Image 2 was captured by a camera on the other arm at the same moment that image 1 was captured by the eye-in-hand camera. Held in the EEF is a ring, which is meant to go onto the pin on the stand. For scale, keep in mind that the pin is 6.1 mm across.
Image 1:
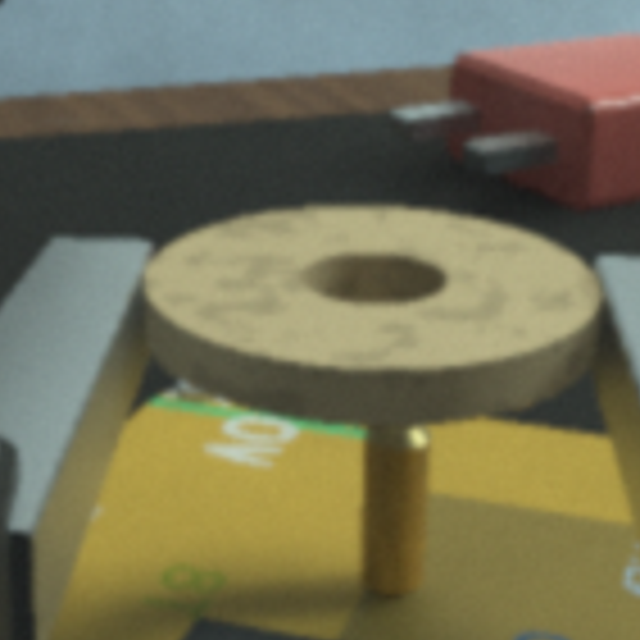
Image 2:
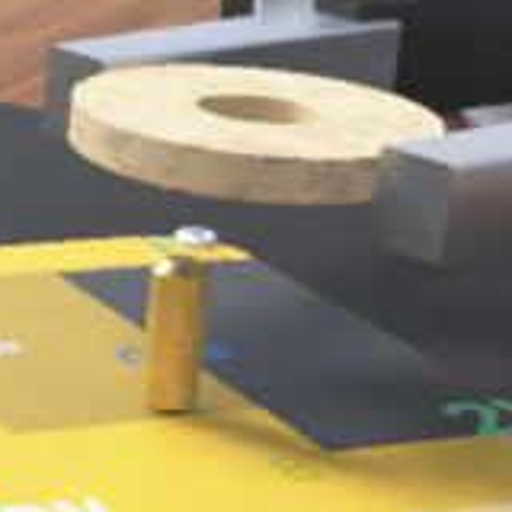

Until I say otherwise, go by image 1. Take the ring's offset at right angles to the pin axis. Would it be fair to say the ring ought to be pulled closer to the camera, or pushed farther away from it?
pushed
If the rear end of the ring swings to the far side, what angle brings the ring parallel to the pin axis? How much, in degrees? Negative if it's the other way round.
0
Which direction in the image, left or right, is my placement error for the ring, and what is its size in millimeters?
Left, 3 mm
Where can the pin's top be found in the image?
(398, 422)
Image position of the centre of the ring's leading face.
(372, 330)
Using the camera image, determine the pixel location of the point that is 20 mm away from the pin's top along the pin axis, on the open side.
(406, 213)
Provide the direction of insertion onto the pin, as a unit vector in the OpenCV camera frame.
[-0.04, 0.96, 0.29]
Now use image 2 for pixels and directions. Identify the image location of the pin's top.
(182, 259)
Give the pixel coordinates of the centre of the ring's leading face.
(252, 153)
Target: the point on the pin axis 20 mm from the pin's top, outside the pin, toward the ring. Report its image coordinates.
(201, 73)
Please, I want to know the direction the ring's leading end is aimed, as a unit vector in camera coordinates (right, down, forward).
[-0.06, 0.96, 0.28]
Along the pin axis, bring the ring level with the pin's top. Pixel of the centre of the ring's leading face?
(241, 257)
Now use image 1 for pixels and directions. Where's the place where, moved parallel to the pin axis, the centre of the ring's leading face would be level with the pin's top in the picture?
(368, 452)
